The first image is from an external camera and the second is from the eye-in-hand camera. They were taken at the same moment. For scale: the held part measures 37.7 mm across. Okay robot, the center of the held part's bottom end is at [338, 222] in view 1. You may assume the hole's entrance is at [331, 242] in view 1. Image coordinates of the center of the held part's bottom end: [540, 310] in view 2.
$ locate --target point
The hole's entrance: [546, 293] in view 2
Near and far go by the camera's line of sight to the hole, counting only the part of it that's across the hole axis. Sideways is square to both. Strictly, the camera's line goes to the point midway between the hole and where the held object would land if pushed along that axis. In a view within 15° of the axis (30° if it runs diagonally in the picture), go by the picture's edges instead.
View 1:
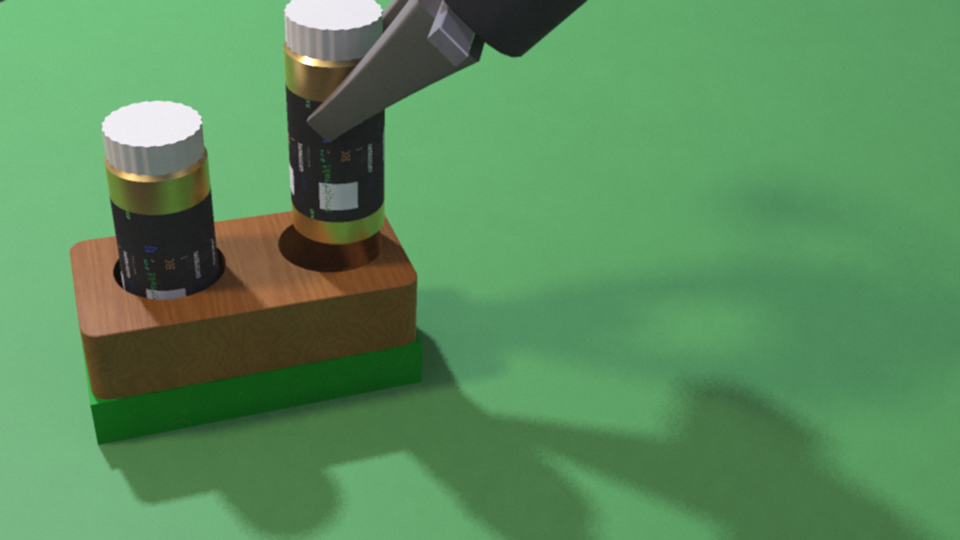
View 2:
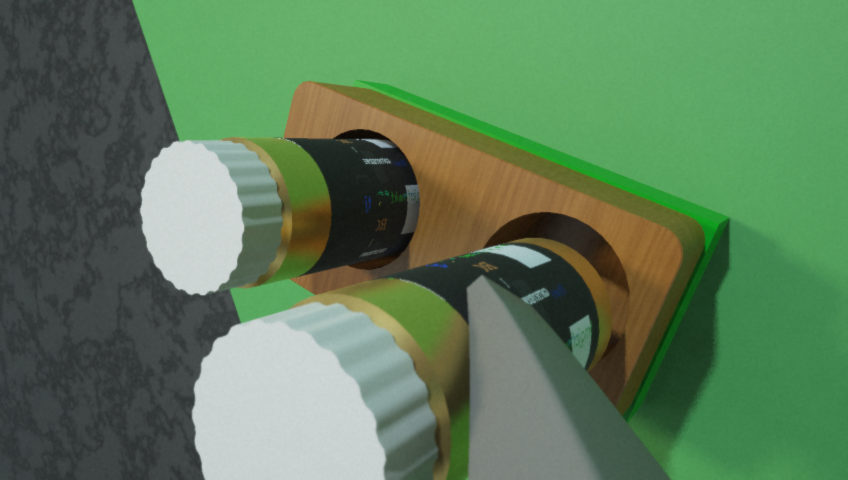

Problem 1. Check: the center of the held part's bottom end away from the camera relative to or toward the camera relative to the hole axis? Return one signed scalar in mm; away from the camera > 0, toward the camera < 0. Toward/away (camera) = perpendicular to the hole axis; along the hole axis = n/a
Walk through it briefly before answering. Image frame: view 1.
View 1: leading end at [338, 222], hole at [331, 242]
View 2: leading end at [540, 310], hole at [546, 293]
Let g be the gap along the axis, d the offset away from view 1's camera, and s the offset to the right in view 1
s ≈ 3.2 mm
In view 1 it looks 8.1 mm out along the axis: 0.83 g + 0.56 d = 8.1
In view 2 it looks 3.3 mm out along the axis: 0.41 g - 0.82 d - 0.39 s = 3.3
Solving: g = 10.1 mm, d = -0.5 mm
Answer: -0.5
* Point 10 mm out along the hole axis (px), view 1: [330, 222]
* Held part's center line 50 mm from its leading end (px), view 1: [336, 114]
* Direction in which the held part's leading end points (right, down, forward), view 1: [-0.05, 0.82, 0.58]
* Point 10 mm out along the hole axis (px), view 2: [532, 301]
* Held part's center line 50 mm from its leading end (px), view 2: [439, 364]
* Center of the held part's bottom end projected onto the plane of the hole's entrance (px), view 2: [554, 302]
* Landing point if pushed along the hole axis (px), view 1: [339, 242]
